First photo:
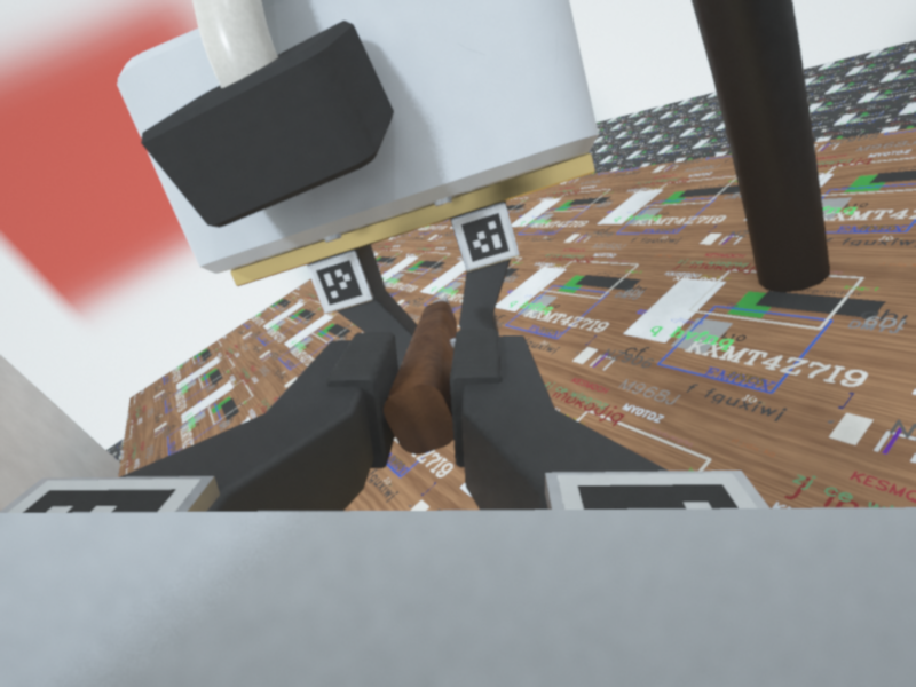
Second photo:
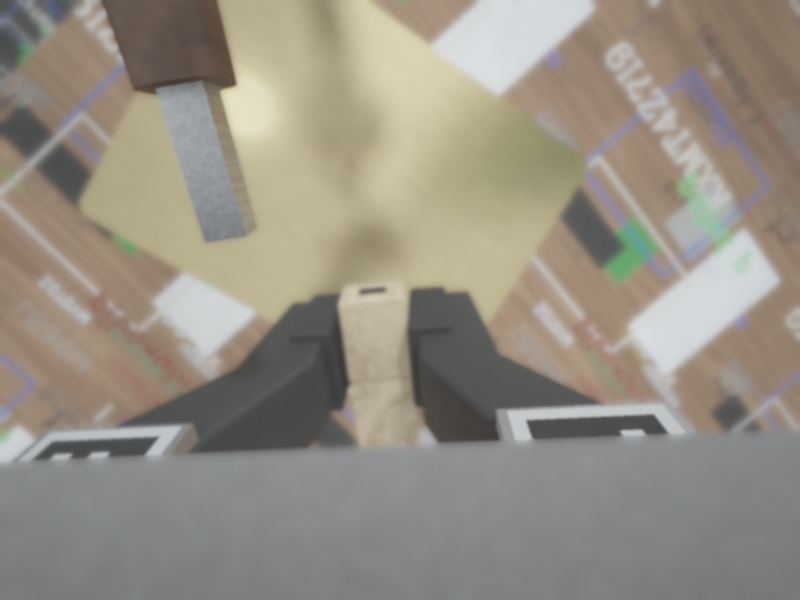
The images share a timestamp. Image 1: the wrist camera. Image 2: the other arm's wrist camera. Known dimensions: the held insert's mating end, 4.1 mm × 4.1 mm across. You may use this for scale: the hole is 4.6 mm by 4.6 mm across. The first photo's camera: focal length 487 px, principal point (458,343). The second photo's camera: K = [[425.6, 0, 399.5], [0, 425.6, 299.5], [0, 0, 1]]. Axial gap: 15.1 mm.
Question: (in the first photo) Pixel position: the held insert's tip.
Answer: (442,305)
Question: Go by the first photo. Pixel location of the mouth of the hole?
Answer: (450,381)
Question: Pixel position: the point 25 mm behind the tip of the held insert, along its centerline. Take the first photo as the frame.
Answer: (437,331)
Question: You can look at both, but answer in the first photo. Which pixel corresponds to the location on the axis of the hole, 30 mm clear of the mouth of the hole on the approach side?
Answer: (444,431)
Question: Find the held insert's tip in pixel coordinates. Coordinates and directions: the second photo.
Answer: (232,236)
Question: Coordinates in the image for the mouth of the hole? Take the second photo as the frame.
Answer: (372,290)
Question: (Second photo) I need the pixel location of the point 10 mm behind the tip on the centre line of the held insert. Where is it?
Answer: (201,129)
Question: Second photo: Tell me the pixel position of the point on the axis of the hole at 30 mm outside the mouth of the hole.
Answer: (350,108)
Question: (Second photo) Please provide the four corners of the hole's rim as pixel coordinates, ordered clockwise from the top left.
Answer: (360,288), (385,285), (385,292), (358,295)
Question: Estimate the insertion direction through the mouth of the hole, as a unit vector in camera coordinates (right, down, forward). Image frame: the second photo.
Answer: [0.10, 0.95, 0.28]
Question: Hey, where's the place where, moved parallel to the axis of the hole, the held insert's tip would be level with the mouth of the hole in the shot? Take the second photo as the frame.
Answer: (261,372)
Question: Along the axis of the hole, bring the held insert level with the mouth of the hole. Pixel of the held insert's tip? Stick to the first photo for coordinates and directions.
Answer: (446,289)
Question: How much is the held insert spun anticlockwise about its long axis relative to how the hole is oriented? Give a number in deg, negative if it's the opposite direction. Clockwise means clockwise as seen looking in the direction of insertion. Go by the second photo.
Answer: -1
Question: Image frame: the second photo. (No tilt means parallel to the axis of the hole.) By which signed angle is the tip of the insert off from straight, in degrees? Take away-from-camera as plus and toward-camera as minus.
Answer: +3°
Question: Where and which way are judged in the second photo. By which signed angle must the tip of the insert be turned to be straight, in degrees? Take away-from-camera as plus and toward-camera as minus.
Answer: -3°
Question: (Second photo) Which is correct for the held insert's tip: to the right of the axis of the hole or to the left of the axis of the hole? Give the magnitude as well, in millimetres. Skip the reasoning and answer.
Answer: 16.4 mm left
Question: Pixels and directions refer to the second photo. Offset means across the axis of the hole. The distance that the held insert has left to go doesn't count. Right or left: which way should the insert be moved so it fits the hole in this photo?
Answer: right
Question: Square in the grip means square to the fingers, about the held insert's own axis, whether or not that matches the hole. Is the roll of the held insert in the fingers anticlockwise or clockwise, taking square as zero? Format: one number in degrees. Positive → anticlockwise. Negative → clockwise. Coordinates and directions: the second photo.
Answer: +20
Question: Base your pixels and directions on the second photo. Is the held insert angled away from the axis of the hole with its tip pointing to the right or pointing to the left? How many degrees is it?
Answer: 4 degrees right
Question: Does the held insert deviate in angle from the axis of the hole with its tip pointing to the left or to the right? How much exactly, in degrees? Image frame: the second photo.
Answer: 4 degrees right
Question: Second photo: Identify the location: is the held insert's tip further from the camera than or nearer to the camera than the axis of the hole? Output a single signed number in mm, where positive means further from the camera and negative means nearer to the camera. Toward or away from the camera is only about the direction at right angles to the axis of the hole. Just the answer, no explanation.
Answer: -27.9
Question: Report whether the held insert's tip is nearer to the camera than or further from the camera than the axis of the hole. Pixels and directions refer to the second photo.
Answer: Nearer
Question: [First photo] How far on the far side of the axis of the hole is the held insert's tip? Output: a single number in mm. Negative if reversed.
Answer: -31.8
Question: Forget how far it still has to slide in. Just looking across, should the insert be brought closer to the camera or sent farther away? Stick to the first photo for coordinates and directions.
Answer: farther away
